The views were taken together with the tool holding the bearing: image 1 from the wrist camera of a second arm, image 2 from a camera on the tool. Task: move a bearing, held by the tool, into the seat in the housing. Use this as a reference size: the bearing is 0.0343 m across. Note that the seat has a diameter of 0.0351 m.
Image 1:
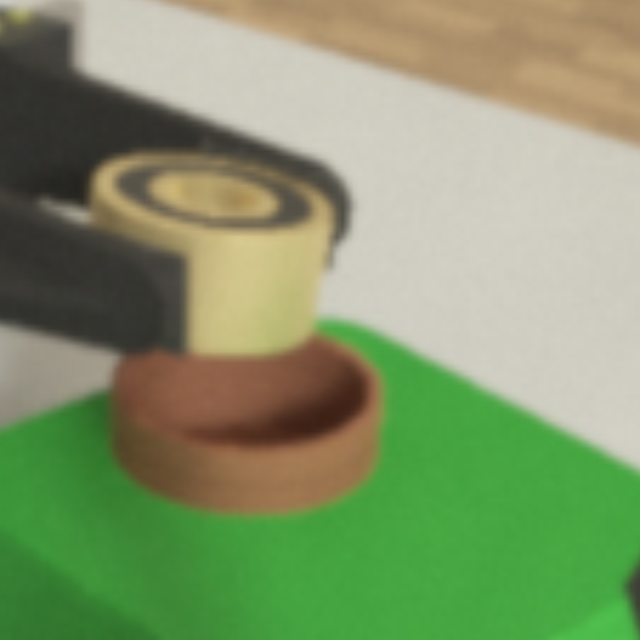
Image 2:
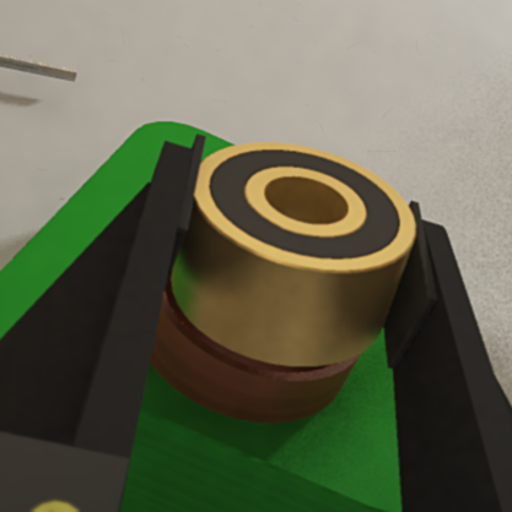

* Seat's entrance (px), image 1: [247, 382]
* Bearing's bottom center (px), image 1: [197, 306]
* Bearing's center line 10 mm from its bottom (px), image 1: [207, 241]
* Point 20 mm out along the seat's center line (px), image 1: [253, 256]
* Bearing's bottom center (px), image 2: [281, 288]
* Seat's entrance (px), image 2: [264, 292]
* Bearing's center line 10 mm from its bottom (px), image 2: [295, 237]
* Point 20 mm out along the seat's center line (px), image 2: [306, 202]
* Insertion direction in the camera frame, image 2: [-0.40, 0.81, 0.43]
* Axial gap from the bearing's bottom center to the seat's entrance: 0.90 cm
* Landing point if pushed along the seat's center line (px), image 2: [261, 329]
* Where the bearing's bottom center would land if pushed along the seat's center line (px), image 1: [195, 362]
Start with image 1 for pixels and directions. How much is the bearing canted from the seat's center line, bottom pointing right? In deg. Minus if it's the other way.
-6
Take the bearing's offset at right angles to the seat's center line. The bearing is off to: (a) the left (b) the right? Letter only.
a
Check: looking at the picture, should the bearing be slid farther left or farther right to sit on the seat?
Farther right
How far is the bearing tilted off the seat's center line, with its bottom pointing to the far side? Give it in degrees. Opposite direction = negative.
-6
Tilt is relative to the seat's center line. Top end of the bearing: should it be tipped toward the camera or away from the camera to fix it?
toward
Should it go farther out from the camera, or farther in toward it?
Farther in toward the camera, 5.4 mm.
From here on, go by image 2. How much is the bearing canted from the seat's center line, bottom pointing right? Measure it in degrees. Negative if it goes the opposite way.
8
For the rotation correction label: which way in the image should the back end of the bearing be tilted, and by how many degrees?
Right, 8°
